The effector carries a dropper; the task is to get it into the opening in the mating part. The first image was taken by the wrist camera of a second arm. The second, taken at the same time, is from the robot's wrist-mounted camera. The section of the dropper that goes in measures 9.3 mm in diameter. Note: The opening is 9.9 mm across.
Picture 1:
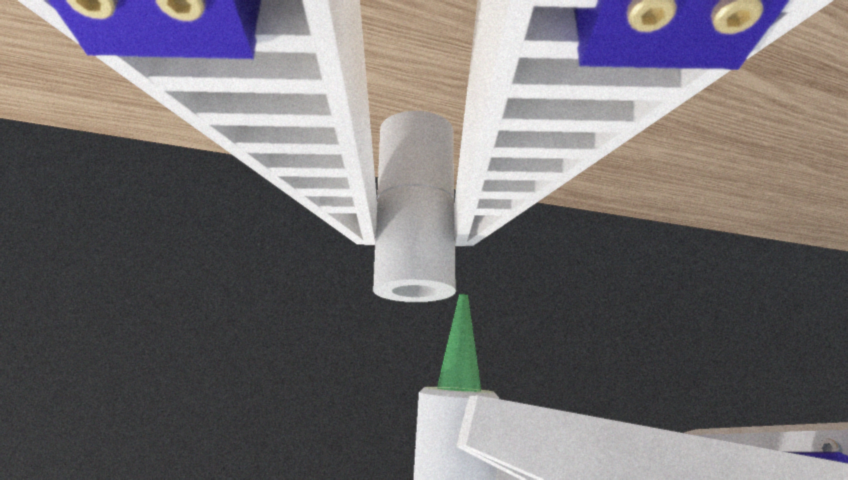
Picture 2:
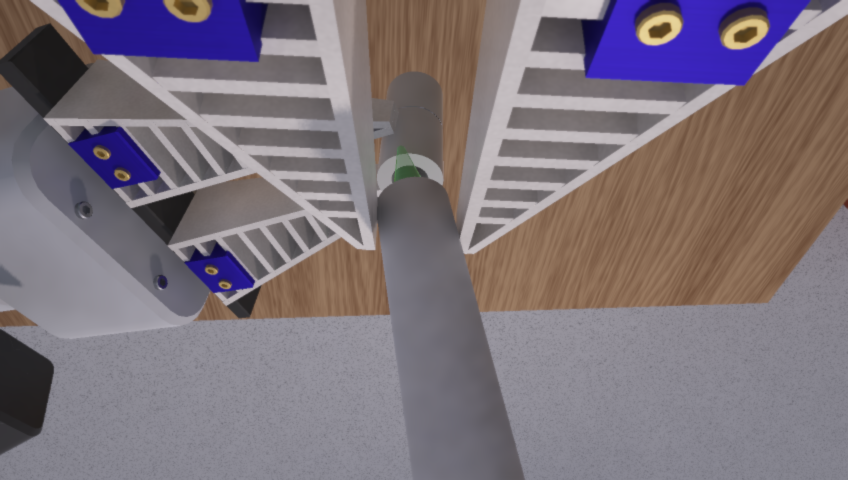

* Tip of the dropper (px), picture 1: [463, 295]
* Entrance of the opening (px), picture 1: [414, 291]
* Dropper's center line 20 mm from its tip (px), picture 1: [459, 390]
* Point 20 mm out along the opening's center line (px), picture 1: [413, 387]
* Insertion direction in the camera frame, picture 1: [0.00, -0.93, 0.37]
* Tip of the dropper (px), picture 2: [401, 148]
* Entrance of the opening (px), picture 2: [410, 179]
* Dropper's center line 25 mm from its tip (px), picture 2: [415, 217]
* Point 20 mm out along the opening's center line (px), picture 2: [407, 234]
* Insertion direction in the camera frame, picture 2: [0.01, -0.72, 0.69]
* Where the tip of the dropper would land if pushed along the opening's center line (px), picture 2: [401, 147]
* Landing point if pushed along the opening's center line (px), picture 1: [463, 293]
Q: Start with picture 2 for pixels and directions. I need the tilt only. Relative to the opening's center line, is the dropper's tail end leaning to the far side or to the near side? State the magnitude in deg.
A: Near side, 1°
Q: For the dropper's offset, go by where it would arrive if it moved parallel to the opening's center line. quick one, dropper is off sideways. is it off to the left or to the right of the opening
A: to the left
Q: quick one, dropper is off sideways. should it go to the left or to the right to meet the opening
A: to the right
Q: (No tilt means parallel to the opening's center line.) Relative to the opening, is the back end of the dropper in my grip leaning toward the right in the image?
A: Yes
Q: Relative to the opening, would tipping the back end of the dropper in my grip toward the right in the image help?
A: No
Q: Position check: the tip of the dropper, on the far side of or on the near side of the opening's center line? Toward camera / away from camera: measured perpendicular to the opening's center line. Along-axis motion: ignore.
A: Near side
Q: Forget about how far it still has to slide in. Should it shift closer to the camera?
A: No
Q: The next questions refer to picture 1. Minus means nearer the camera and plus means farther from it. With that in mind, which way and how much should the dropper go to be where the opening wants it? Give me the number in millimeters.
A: -1.9 mm
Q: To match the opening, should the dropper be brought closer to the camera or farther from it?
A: Closer
